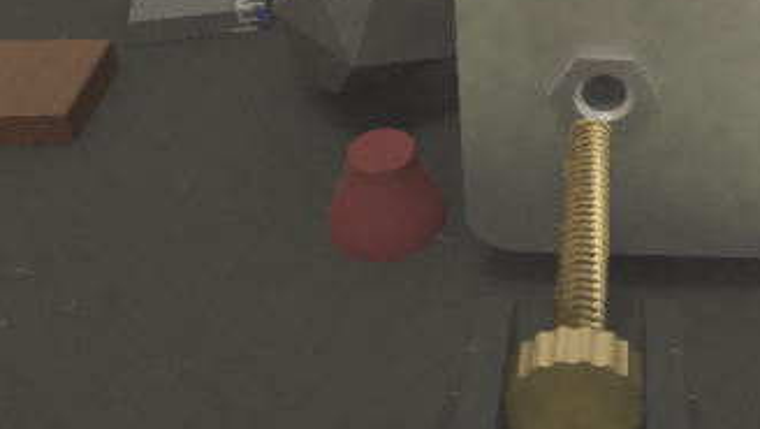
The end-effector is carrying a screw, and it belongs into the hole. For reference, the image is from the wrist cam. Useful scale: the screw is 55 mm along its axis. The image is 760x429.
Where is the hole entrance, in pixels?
(603, 98)
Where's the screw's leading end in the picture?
(590, 132)
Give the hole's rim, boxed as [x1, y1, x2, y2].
[580, 79, 626, 116]
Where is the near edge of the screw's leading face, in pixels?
(591, 116)
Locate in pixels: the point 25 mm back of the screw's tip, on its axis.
(584, 236)
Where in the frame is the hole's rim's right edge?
(626, 99)
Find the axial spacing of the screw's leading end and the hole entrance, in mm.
9
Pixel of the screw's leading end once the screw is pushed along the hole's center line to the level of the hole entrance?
(592, 100)
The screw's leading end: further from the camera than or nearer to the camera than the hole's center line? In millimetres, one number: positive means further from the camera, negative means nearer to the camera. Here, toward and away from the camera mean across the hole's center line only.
1
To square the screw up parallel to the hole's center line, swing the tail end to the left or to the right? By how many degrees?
0°
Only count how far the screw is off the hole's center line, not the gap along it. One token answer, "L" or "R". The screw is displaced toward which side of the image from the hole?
L
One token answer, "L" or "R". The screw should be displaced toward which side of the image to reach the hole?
R
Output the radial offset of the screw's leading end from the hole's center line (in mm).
2
